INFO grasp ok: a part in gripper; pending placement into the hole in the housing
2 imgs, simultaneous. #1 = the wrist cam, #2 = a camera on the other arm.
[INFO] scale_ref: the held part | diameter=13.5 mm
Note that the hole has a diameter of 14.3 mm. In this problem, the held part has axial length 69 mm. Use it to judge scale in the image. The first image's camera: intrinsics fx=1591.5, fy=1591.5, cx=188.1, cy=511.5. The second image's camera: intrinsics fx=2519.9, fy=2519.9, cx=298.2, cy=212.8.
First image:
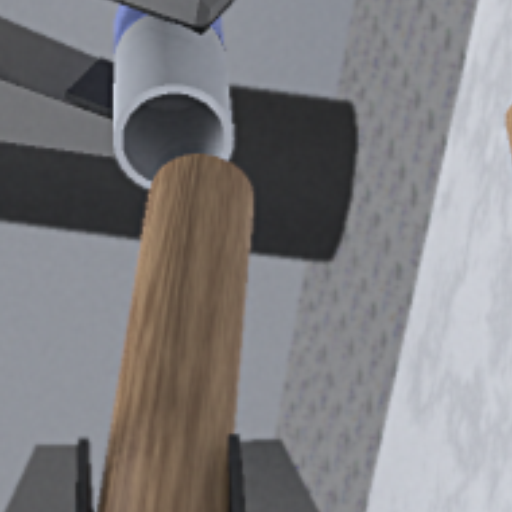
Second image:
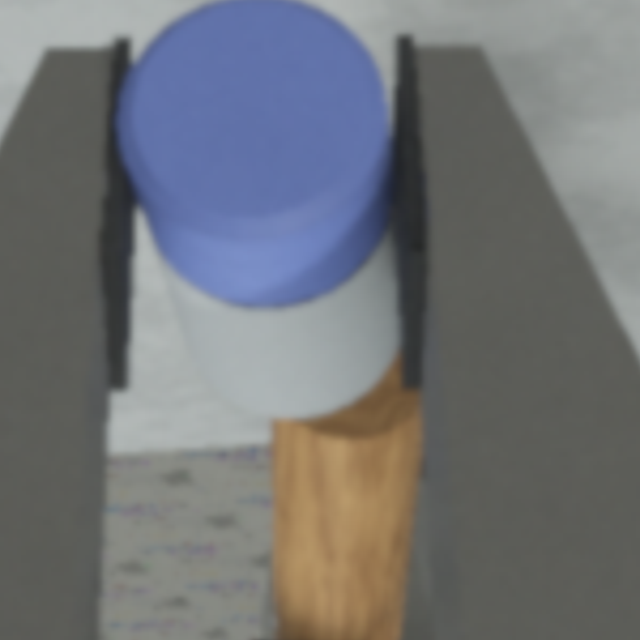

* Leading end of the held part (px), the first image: (201, 199)
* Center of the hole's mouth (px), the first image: (173, 140)
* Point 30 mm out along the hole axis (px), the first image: (178, 258)
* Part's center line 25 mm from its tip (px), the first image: (186, 319)
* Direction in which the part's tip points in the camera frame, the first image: [0.08, -0.70, 0.71]
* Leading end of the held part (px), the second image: (351, 365)
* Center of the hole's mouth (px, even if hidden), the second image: (293, 311)
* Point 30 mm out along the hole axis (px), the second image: (318, 430)
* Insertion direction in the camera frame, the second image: [-0.07, -0.38, -0.92]
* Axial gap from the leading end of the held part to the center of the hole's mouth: 20.7 mm
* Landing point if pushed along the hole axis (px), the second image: (337, 277)
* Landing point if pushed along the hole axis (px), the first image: (196, 121)
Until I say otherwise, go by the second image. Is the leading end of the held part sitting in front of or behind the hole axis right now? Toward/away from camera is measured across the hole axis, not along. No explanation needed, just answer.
Behind
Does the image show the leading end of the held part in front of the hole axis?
No
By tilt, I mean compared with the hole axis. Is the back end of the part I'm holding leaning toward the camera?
Yes.
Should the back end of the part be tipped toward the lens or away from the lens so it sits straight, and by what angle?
Away from the lens, 5°
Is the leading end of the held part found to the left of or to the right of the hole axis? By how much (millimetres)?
3.7 mm right
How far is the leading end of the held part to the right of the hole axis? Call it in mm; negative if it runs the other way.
3.7
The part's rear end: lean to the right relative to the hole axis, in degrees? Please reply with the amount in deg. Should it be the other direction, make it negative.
-5
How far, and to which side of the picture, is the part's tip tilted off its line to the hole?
5° to the right
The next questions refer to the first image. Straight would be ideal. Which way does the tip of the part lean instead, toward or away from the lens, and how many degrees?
Toward the lens, 3°
